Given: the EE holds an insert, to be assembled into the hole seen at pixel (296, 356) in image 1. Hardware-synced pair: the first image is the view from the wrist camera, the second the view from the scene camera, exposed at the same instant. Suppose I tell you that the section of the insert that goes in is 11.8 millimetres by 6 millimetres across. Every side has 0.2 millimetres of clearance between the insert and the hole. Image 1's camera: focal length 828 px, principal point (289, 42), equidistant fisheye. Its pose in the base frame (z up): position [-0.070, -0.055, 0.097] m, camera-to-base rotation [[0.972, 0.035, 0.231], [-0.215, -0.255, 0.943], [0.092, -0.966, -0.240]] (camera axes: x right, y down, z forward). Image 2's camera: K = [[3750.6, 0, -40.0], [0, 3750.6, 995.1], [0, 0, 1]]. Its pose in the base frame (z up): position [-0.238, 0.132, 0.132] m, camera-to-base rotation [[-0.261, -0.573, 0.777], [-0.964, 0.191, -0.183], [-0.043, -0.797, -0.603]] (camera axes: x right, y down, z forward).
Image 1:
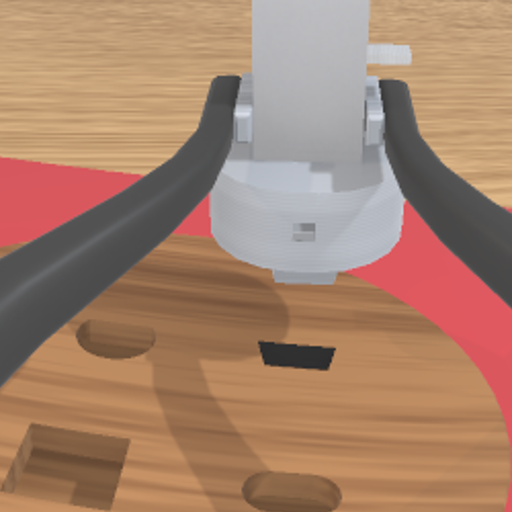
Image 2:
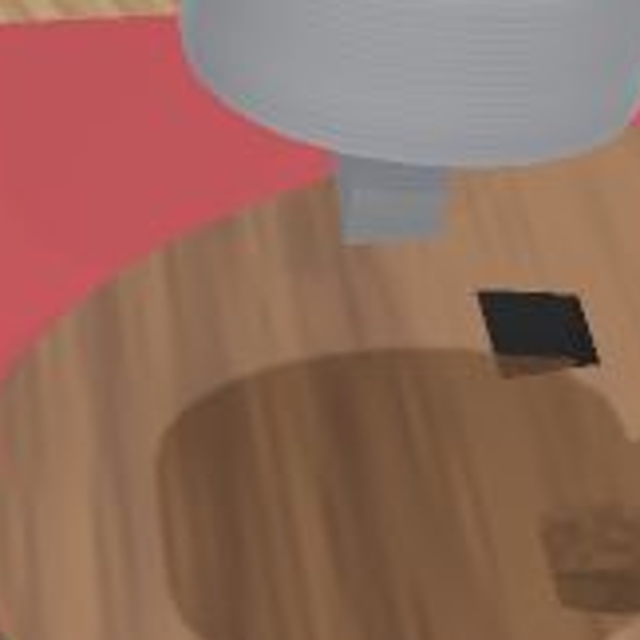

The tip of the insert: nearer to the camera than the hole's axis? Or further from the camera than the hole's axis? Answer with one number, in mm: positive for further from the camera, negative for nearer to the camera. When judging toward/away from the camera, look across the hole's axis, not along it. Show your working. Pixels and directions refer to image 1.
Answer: Image 1: bottom at (304, 273), hole at (296, 356)
Image 2: bottom at (384, 201), hole at (538, 331)
Let g be the gap along the axis, d the offset away from image 1's camera, and s the offset to the right in image 1
s ≈ -0.3 mm
In image 1 it looks 13.3 mm out along the axis: 0.81 g + 0.58 d = 13.3
In image 2 it looks -9.8 mm across the axis (right is positive): -0.99 d - 0.12 s = -9.8
Solving: g = 9.3 mm, d = 9.9 mm
Final answer: +9.9
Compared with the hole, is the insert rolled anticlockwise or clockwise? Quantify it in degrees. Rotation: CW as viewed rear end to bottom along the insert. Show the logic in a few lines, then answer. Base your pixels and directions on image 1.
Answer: Across its bottom, its midline runs from (269, 271) to (339, 274)
Matched to the hole, that would run from (269, 272) to (339, 273)
So it's rolled about 1° clockwise
Final answer: 1° clockwise
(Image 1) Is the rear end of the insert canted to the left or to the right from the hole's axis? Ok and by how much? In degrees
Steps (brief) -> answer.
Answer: Bottom at (304, 273)
30 mm back along its center line: (309, 101)
If it were straight, that would be at (325, 93)
The difference has a component of 14.5 px to the left
At about 6.97 px/mm, that's 14.5 / 6.97 = 2.1 mm
Its rear end leans asin(2.1 / 30) = 4° that way, so its bottom points to the right
Final answer: 4° left
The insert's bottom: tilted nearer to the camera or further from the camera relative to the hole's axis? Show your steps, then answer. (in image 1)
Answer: If it were straight, the insert would be seen about 60° from end-on
It's seen about 53° from end-on
Its rear end leans 60 - 53 = 7° nearer to the camera, so its bottom points further from the camera
Final answer: further
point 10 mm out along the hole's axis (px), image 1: (303, 301)
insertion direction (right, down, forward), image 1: [-0.09, 0.97, 0.24]
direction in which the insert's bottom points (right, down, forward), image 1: [-0.01, 0.94, 0.35]
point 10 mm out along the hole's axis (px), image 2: (546, 183)
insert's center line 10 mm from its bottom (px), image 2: (409, 52)
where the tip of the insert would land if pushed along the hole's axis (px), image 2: (380, 337)
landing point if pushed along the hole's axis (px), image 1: (299, 321)
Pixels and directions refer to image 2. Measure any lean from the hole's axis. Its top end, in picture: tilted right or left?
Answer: right
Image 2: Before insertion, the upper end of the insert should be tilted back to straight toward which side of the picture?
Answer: Left
